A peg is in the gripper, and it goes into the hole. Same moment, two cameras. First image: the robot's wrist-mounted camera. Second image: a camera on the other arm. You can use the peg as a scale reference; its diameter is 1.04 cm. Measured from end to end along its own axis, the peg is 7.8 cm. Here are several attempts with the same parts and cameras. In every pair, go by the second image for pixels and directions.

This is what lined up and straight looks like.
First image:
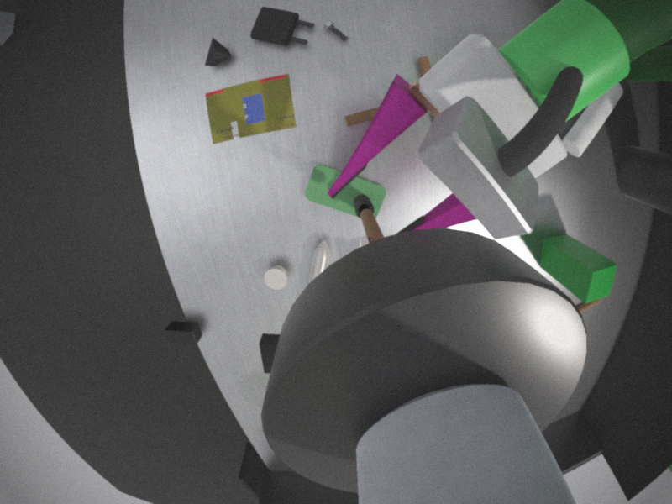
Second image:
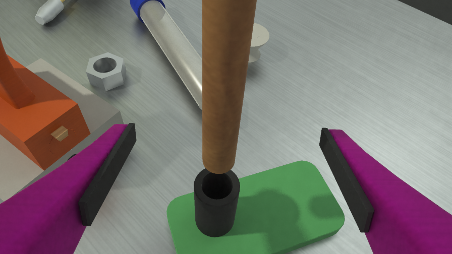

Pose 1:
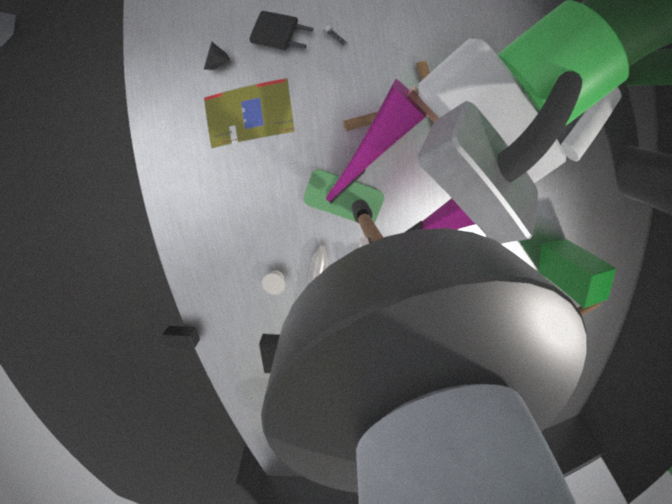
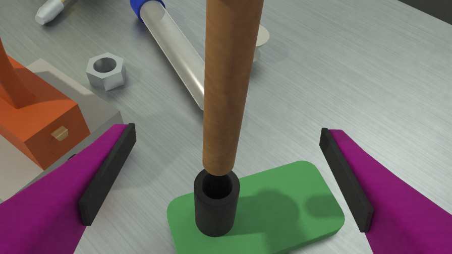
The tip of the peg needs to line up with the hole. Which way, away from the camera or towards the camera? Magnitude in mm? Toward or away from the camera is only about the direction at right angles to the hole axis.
Towards, 0.4 mm

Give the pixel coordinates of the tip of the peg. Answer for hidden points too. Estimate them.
(218, 161)

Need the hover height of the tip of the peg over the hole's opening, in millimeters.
15.2 mm

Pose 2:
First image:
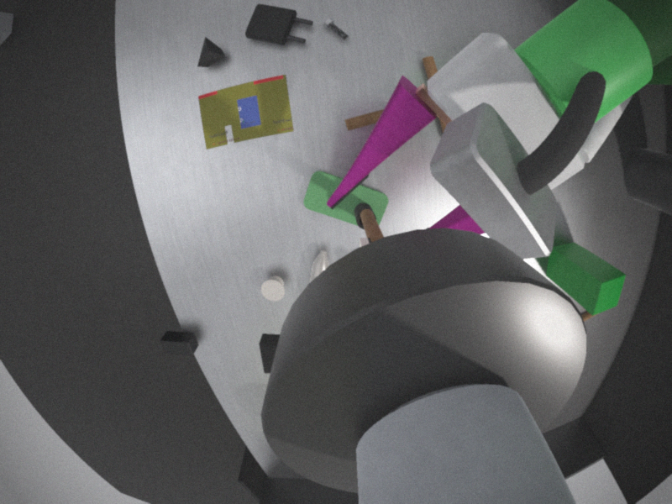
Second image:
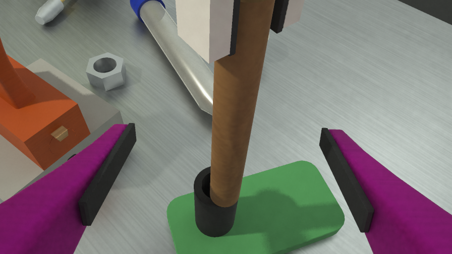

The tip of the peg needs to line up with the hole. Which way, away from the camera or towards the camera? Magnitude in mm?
Away, 3.3 mm

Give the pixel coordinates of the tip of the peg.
(224, 193)

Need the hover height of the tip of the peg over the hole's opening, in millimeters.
0.5 mm

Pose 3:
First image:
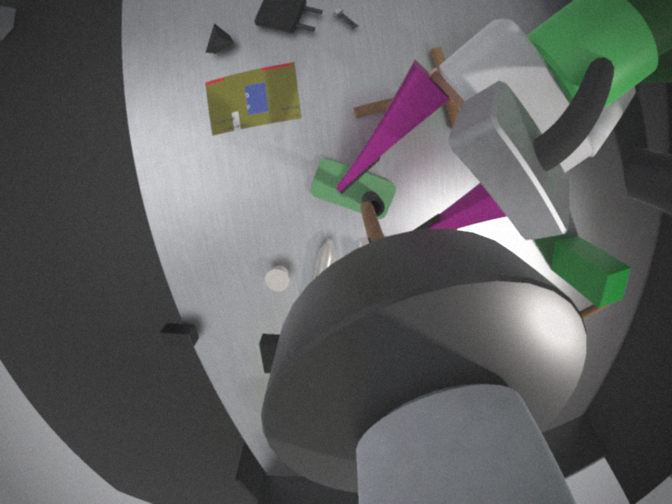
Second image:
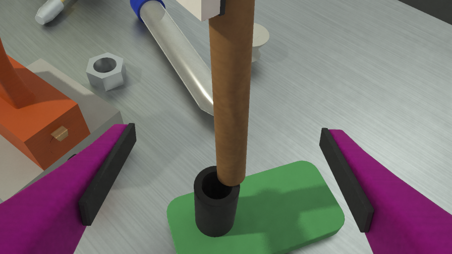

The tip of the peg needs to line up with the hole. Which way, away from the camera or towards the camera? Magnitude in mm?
Towards, 4.7 mm

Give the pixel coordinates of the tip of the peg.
(231, 174)

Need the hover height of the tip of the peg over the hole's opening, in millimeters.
0.6 mm

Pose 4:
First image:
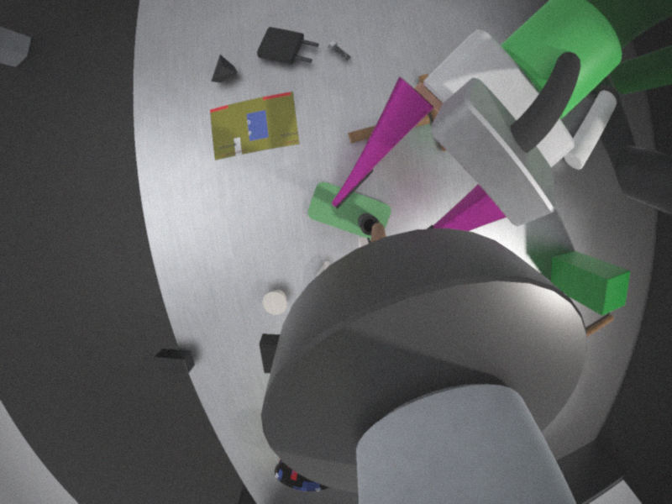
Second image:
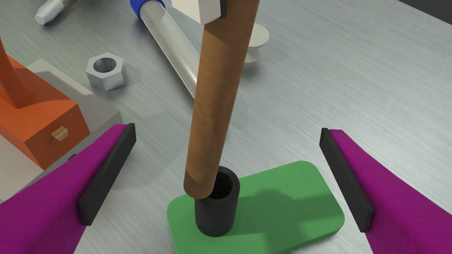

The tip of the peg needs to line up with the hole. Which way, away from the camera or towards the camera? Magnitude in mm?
Away, 2.0 mm

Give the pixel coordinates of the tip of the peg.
(198, 185)

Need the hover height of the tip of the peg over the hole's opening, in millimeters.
3.0 mm

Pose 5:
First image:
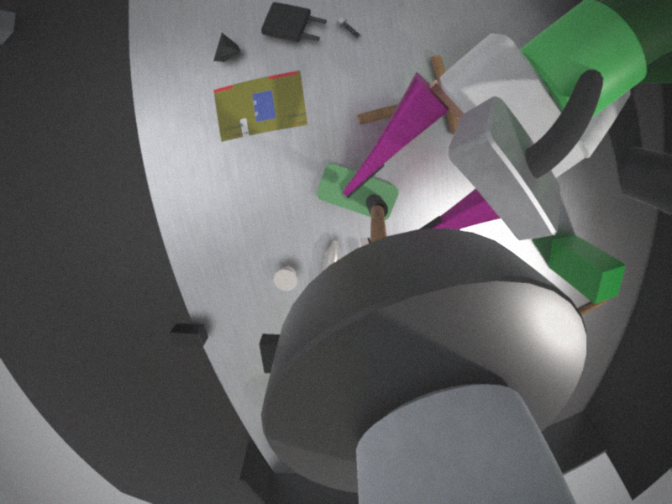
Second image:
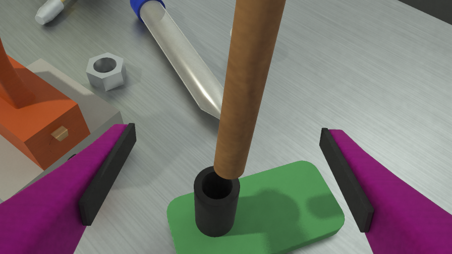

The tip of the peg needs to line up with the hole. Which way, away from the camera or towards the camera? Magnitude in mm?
Towards, 0.6 mm

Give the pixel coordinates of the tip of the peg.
(229, 166)

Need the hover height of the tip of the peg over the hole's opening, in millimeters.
12.3 mm
